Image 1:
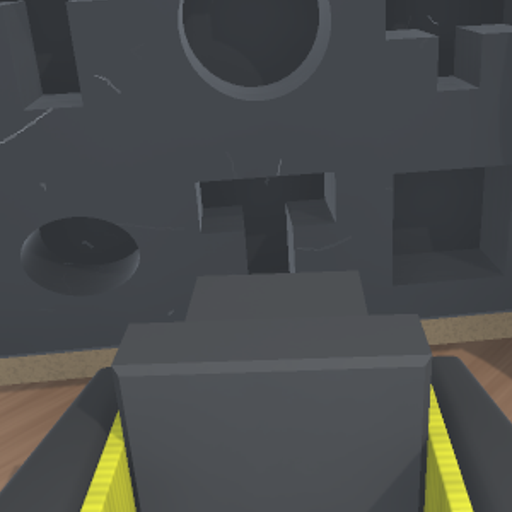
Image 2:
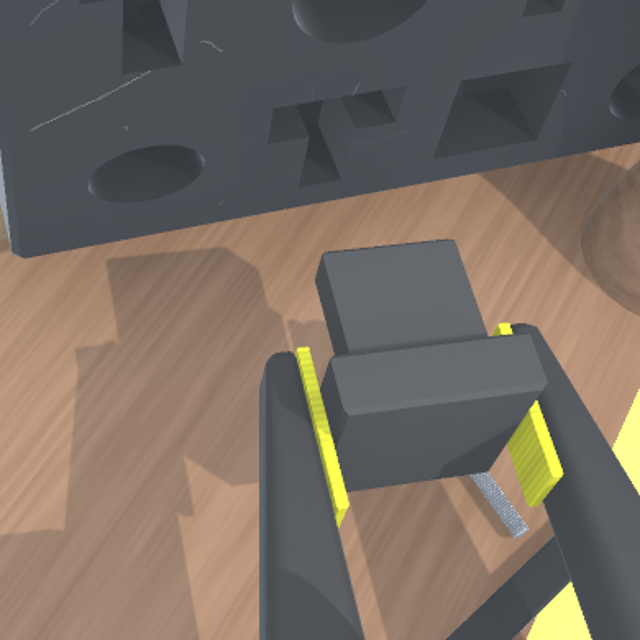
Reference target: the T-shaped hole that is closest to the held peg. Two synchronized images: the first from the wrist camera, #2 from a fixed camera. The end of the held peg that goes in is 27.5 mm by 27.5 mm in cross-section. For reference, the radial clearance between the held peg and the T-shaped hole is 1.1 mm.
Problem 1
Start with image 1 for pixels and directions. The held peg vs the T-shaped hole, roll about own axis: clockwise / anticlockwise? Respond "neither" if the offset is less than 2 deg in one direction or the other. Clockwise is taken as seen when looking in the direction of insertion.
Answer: neither
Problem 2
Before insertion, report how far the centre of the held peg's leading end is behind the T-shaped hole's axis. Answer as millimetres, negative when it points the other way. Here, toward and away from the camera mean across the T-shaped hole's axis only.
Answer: 5.9
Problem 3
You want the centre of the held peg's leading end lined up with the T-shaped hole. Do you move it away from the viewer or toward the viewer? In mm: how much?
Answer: toward, 5.9 mm
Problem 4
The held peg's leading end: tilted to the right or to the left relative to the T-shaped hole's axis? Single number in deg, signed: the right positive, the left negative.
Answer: 6
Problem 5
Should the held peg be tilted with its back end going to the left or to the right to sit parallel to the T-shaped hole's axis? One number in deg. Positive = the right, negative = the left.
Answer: 6
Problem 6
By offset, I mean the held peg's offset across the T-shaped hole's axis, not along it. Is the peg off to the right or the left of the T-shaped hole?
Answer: It's off to the left.
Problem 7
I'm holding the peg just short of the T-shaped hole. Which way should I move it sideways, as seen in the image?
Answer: Right.
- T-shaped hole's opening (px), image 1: (269, 241)
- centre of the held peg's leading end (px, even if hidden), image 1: (281, 339)
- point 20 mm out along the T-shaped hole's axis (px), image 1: (276, 280)
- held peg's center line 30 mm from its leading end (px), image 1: (279, 449)
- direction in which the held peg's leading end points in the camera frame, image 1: [0.00, -0.40, 0.91]
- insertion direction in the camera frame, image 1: [-0.10, -0.39, 0.92]
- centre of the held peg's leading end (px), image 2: (374, 279)
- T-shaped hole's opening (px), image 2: (330, 142)
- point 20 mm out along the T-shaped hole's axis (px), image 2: (361, 214)
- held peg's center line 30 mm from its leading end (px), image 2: (412, 408)
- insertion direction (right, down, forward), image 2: [-0.28, -0.80, 0.52]
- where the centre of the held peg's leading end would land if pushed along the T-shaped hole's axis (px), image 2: (323, 159)
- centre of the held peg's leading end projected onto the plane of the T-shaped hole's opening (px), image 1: (269, 266)
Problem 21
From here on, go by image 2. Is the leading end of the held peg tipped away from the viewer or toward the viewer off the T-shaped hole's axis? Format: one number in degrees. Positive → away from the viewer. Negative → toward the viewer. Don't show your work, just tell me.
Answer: 2
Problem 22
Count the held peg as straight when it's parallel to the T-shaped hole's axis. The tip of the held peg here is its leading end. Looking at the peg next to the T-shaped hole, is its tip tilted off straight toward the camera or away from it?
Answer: Its tip is tilted off away from the camera.
